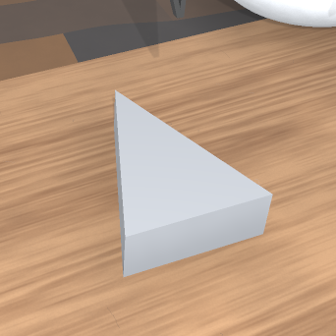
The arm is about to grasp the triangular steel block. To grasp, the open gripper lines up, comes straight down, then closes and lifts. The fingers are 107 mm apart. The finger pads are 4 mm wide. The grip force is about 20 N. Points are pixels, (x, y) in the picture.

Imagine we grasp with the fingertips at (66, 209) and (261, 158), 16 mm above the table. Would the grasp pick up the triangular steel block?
Yes
